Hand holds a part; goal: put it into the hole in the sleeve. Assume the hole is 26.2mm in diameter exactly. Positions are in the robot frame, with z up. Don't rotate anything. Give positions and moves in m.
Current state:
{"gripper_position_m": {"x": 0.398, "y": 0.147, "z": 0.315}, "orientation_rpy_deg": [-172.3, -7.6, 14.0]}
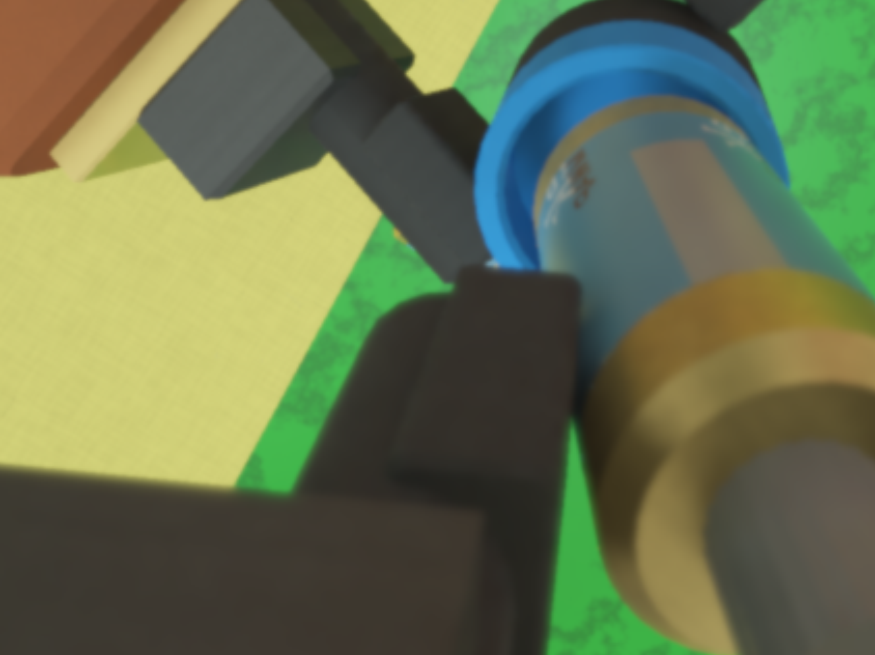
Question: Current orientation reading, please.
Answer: [-172.3, -7.6, 14.0]
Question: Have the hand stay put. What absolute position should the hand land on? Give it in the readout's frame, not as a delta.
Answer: {"x": 0.398, "y": 0.147, "z": 0.315}
